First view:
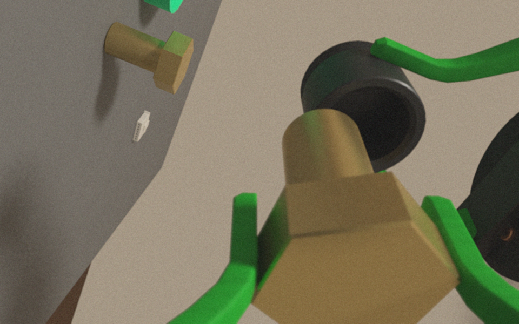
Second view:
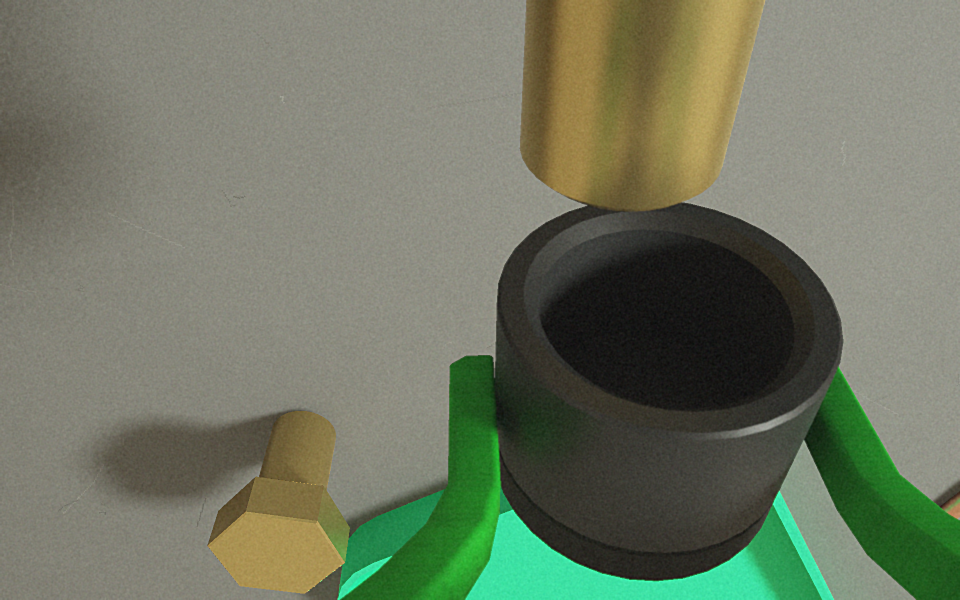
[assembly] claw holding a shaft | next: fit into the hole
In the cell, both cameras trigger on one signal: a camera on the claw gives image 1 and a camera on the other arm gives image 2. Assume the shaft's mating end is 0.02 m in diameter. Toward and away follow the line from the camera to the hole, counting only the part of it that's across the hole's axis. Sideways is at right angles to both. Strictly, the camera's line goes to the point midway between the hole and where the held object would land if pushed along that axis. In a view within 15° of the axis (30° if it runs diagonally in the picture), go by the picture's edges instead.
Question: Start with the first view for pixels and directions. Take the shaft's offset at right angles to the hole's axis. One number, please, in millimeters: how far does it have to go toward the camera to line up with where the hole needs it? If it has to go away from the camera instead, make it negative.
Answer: -6.2 mm
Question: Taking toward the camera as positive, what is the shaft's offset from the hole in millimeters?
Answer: 6.2 mm
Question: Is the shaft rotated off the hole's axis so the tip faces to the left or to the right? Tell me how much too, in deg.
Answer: 0 degrees
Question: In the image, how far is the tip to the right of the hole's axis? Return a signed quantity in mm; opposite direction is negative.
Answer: -12.3
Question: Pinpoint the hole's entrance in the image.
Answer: [366, 130]
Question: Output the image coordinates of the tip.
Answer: [320, 140]
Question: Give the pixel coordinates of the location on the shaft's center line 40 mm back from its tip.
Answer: [346, 262]
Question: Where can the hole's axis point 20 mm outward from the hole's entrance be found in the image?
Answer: [384, 176]
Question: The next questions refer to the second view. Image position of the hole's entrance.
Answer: [666, 298]
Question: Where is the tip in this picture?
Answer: [618, 157]
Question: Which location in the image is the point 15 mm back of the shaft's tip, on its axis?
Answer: [640, 12]
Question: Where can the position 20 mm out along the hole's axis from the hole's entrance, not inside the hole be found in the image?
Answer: [709, 111]
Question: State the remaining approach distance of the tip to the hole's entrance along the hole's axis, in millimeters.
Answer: 6.9 mm
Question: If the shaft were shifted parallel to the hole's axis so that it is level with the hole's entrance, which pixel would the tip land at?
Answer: [610, 212]
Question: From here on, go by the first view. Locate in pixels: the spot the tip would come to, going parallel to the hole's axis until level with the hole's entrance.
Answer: [317, 126]
